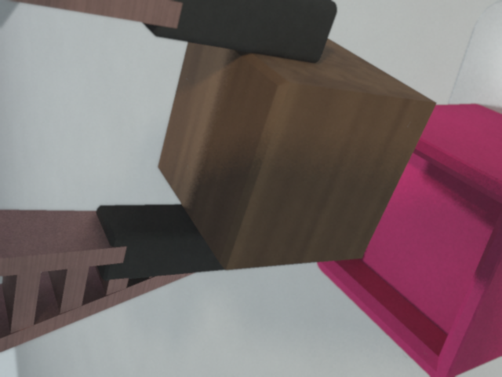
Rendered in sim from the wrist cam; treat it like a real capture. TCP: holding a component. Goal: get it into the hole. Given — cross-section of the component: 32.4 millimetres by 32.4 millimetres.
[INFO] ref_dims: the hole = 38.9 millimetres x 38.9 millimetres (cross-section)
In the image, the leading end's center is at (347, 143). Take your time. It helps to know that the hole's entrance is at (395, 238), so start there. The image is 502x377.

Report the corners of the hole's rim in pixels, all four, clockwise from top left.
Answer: (362, 127), (497, 206), (432, 359), (326, 260)
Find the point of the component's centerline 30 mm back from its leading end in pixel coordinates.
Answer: (216, 135)
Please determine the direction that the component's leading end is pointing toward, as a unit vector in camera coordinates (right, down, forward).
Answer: [0.84, 0.00, 0.54]
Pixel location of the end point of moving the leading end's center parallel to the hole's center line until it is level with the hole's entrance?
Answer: (410, 138)
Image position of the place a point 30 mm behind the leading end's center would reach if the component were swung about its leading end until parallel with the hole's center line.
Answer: (215, 154)
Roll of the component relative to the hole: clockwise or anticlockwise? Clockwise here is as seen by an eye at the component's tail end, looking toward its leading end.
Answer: Clockwise
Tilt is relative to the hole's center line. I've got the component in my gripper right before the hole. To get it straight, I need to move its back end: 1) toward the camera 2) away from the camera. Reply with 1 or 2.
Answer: 2
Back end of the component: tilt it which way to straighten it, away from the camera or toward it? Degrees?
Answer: Away from the camera, 2°
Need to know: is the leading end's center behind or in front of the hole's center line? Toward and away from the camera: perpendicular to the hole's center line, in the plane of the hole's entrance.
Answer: In front
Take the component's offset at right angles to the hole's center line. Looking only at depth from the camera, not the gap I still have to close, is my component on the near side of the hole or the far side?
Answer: It's on the near side.
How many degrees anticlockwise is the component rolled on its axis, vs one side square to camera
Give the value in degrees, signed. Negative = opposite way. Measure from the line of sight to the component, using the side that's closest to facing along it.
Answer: -26
